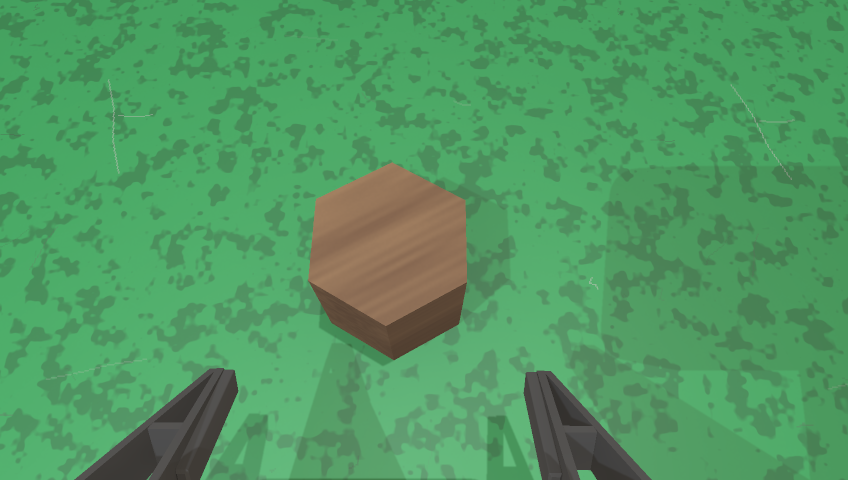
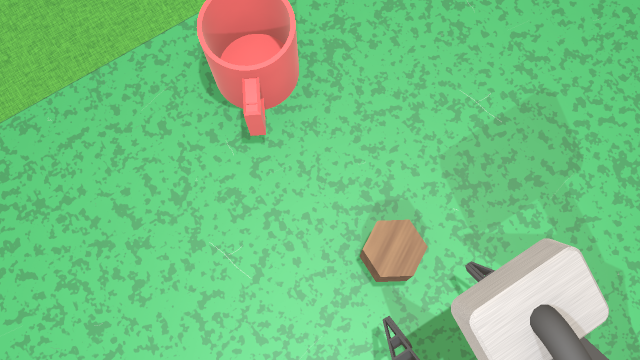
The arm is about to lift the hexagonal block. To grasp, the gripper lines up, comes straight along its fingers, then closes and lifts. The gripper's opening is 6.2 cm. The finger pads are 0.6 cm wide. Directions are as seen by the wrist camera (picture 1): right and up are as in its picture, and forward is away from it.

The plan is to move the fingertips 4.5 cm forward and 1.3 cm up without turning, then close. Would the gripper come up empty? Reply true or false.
false

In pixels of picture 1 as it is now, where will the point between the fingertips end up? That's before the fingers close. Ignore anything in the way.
(391, 300)

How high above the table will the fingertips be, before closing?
1.4 cm

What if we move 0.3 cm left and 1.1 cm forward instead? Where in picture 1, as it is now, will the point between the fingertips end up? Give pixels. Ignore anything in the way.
(371, 369)

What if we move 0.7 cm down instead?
(381, 414)

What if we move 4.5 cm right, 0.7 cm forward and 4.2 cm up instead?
(582, 190)
